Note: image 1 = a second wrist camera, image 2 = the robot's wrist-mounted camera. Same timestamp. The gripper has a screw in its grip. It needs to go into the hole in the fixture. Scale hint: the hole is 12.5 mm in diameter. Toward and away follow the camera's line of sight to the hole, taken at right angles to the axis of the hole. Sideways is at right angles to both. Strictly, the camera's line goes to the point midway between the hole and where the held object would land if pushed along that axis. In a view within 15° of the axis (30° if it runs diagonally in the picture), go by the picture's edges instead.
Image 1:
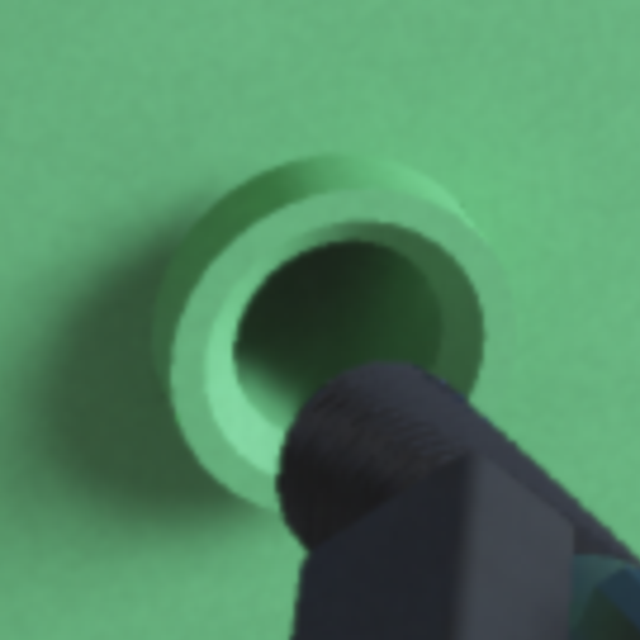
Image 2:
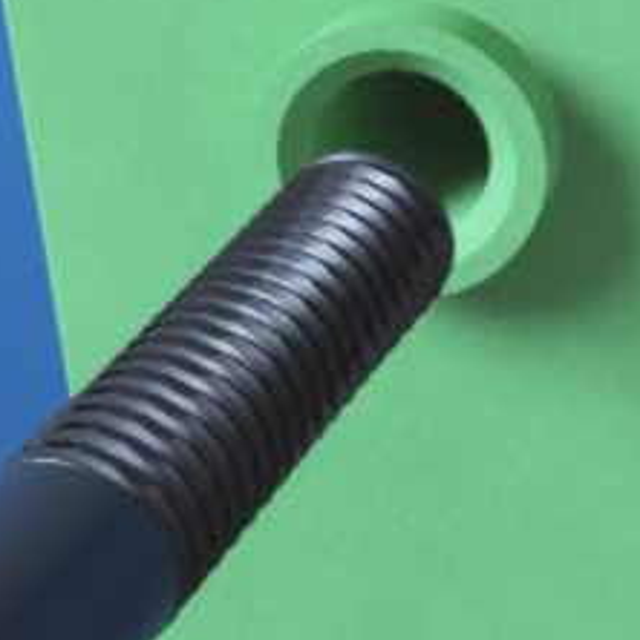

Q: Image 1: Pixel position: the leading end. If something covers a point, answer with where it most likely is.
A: [379, 467]

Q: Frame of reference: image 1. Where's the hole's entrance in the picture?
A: [347, 354]

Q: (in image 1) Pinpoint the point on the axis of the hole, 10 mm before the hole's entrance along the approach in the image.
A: [391, 429]

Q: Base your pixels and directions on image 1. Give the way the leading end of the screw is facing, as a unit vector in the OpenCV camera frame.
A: [-0.33, -0.06, 0.94]

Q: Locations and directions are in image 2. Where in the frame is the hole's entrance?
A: [392, 163]

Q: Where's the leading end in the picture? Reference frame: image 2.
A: [370, 230]

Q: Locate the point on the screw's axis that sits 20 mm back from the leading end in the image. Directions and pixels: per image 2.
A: [231, 383]

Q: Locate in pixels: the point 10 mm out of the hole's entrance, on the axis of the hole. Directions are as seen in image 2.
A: [354, 211]

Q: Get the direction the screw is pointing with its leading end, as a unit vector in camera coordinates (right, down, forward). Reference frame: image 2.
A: [0.59, -0.44, 0.68]

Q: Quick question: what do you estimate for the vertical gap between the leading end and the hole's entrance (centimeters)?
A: 1.22

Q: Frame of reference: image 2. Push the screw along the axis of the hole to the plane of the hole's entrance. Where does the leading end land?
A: [416, 170]

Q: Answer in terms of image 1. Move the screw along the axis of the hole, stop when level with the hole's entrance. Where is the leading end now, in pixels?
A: [326, 374]

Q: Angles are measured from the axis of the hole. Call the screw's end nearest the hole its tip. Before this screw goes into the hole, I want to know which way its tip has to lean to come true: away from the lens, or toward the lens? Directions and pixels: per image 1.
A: Toward the lens

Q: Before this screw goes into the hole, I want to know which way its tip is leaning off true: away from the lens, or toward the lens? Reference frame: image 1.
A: Away from the lens

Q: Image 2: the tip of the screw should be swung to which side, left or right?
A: left

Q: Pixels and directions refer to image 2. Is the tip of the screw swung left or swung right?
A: It's swung right.
